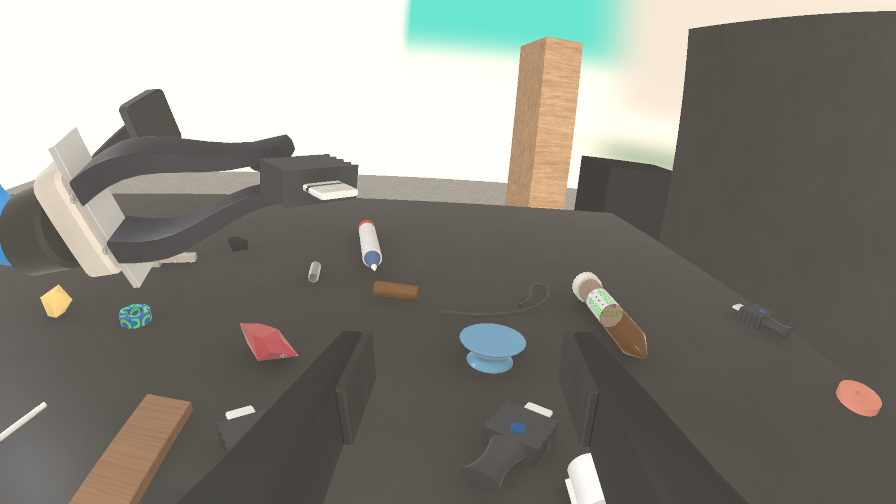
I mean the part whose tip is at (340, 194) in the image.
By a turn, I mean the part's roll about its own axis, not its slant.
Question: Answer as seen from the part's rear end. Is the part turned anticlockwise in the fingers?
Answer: yes
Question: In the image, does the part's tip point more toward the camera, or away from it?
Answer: toward
